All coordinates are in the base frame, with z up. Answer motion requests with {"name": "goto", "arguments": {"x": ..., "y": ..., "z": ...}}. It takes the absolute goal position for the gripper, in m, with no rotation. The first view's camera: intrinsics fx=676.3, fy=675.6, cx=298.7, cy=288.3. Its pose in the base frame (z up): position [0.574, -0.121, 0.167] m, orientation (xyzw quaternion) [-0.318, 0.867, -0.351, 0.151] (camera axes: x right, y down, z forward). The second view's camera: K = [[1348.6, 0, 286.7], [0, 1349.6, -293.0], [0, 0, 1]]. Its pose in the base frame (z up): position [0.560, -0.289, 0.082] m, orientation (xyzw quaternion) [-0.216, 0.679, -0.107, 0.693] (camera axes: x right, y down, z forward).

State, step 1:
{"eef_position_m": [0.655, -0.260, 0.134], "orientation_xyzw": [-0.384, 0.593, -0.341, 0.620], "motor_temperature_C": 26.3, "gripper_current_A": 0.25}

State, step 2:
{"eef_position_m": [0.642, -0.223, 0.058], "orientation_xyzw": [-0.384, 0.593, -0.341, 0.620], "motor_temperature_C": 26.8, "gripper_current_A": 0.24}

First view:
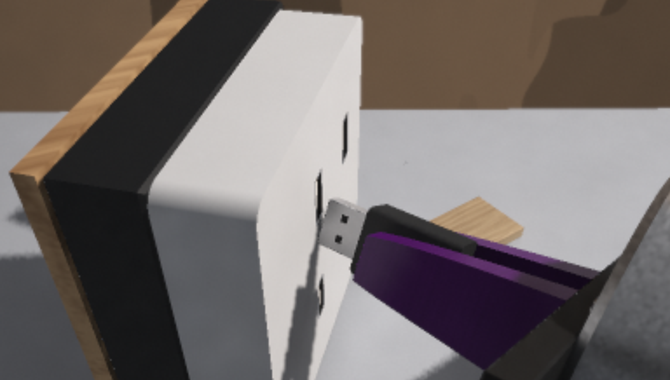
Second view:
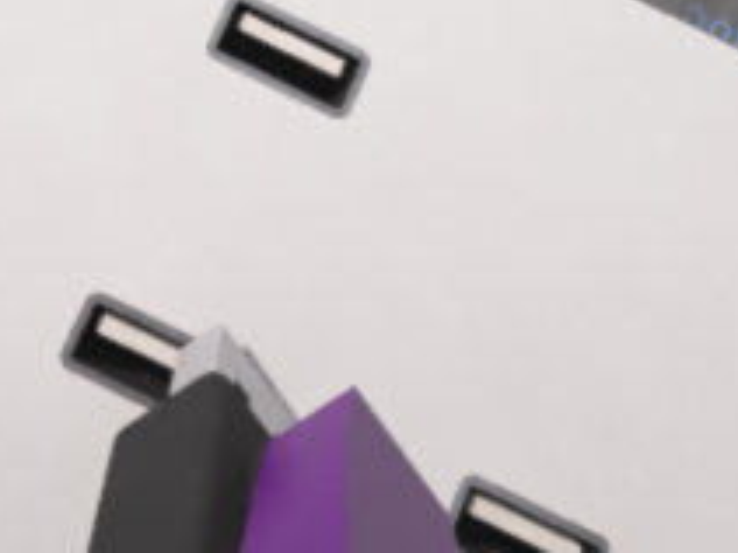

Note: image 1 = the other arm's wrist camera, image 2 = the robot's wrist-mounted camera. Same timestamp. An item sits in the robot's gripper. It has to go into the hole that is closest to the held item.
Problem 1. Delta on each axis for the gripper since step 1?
[-0.013, 0.037, -0.076]
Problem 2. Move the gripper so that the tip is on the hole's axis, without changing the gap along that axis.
{"name": "goto", "arguments": {"x": 0.642, "y": -0.222, "z": 0.066}}
